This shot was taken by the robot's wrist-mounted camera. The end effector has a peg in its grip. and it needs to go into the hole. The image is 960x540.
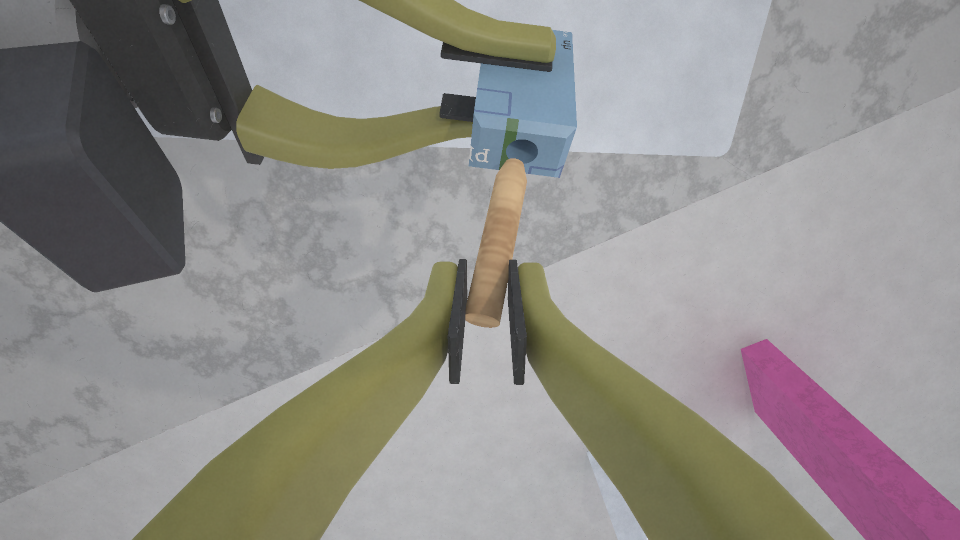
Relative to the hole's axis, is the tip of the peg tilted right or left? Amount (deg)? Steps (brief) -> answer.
Tip at [514, 164]
30 mm back along its center line: [495, 255]
If it were straight, that would be at [509, 249]
The difference has a component of 14.2 px left
At about 3.92 px/mm, that's 14.2 / 3.92 = 3.6 mm
Its tail end leans asin(3.6 / 30) = 7° that way, so its tip points right
So: Right, 7°

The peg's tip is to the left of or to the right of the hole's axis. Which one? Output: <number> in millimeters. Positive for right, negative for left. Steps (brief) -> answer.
Tip at [514, 164], hole at [522, 151]
Gap along the axis ≈ 5.5 mm
Pushed straight in, it lands at [515, 151]
Its miss has a component of 6.9 px left
Scale that way ≈ 3.41 px/mm
Offset = 6.9 / 3.41 = 2.0 mm
So: -2.0

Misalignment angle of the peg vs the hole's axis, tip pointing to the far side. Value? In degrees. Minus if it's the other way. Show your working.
If it were straight, the peg would be seen about 44° from end-on
It's seen about 51° from end-on
Its tail end leans 51 - 44 = 7° to the far side, so its tip points to the near side
So: -7

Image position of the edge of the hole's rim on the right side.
[538, 152]

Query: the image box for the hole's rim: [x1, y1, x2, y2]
[506, 139, 538, 163]

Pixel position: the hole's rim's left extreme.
[506, 151]

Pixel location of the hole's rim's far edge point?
[521, 163]

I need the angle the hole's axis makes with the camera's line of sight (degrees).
42°

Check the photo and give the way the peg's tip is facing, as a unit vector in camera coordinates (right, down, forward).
[0.20, -0.88, 0.43]

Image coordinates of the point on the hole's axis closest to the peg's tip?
[521, 165]
